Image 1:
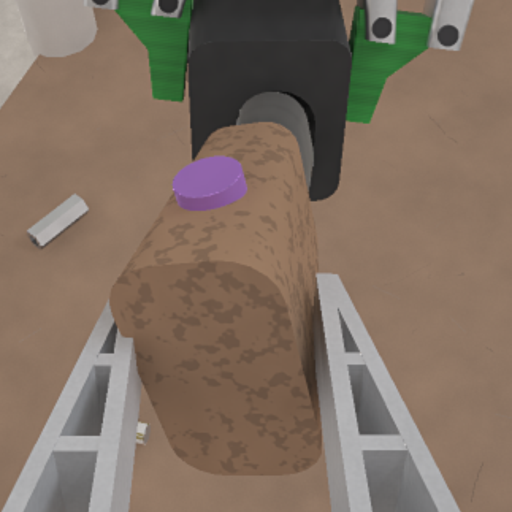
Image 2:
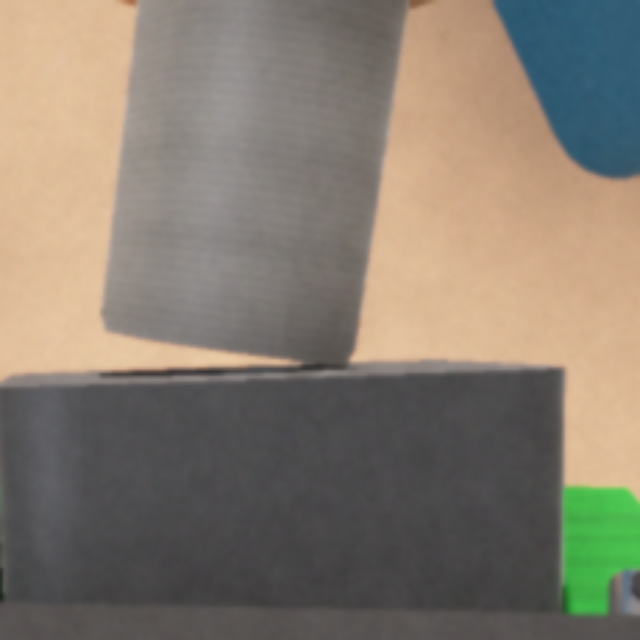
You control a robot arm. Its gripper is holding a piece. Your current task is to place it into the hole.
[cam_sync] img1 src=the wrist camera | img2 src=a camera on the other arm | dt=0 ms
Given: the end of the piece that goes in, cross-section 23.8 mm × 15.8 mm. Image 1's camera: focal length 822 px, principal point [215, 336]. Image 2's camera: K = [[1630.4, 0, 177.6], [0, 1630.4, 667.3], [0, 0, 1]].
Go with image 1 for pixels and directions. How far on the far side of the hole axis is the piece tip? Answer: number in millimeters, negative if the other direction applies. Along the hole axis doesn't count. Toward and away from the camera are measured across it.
-2.4

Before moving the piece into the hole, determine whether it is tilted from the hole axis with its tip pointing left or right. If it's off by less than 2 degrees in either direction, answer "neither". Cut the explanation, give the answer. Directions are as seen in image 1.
Right

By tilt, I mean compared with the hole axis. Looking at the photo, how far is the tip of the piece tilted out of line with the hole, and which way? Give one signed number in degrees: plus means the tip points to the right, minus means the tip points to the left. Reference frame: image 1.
9°

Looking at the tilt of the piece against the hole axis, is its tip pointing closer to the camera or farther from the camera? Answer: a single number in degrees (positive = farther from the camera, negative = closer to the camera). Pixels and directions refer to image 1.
3

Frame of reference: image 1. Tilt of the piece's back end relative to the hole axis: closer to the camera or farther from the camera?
Closer

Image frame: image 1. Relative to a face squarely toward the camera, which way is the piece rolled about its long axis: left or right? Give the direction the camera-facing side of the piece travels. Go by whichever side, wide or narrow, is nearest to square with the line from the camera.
Left

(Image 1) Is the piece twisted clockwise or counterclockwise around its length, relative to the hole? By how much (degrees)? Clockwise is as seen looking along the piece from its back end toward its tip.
Counterclockwise, 13 degrees

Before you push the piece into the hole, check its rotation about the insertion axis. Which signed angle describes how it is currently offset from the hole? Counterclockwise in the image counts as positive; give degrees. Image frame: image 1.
+13°

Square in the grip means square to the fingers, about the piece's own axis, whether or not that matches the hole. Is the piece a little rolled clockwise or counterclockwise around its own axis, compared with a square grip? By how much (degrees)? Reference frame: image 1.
Counterclockwise, 13 degrees
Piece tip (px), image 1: [276, 137]
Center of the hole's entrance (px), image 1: [274, 142]
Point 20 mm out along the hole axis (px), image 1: [278, 194]
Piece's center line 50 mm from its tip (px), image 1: [245, 279]
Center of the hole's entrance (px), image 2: [223, 370]
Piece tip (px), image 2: [221, 348]
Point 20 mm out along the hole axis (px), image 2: [215, 83]
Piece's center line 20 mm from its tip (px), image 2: [261, 55]
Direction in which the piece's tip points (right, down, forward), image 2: [-0.13, 0.97, 0.22]
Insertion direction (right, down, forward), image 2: [0.03, 0.98, 0.20]
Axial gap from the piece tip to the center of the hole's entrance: 1.6 mm
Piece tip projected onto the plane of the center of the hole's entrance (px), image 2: [222, 371]
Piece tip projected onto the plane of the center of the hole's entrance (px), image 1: [276, 133]
